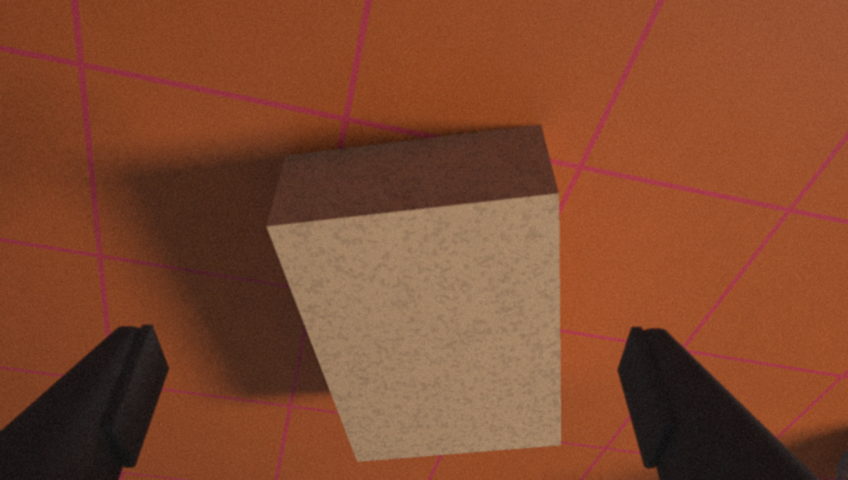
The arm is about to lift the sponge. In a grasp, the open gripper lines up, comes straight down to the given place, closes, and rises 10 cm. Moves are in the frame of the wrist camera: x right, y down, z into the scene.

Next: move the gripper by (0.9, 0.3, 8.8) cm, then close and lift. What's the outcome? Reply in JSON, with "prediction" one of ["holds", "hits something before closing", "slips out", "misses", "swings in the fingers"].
{"prediction": "holds"}

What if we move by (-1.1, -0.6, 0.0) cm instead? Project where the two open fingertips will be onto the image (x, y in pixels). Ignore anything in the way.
(90, 303) and (551, 305)

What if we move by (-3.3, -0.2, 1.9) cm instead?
(25, 316) and (414, 317)

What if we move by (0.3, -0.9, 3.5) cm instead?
(241, 275) and (586, 276)

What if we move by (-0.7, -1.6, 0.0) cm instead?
(115, 243) and (576, 245)
